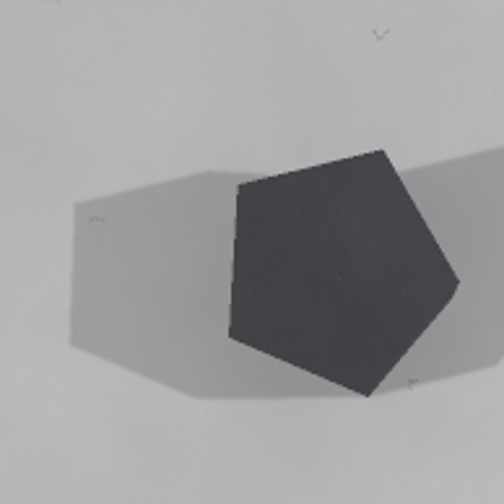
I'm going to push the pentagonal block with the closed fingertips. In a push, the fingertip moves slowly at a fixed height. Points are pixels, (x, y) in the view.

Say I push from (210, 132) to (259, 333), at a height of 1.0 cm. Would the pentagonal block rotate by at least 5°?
Yes.
